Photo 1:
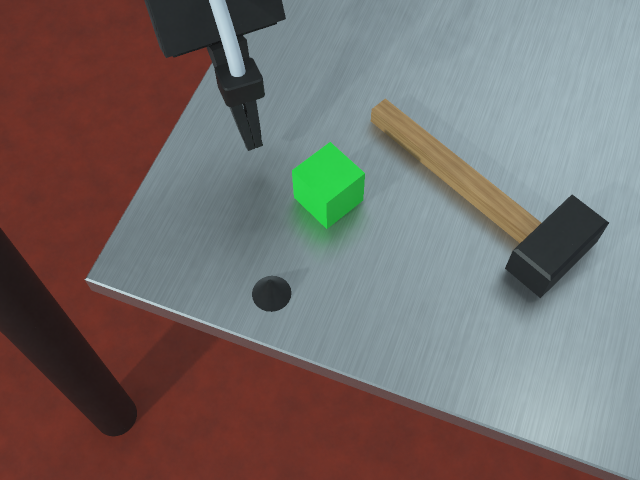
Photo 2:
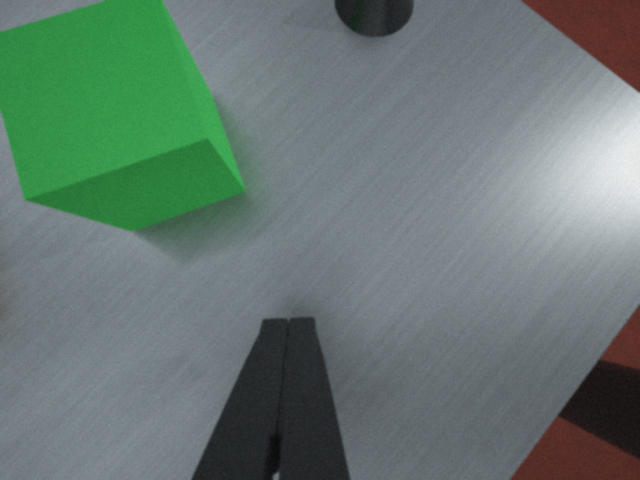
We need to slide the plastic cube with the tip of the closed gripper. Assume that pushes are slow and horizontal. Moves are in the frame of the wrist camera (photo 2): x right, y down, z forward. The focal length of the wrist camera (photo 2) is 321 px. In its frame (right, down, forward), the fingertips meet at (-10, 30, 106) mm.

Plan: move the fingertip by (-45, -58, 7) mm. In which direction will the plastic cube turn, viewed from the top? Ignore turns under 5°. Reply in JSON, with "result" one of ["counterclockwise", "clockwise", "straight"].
{"result": "straight"}

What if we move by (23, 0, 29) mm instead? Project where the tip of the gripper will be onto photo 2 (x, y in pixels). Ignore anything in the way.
(351, 312)

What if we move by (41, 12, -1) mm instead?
(414, 371)

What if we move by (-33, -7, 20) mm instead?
(210, 299)
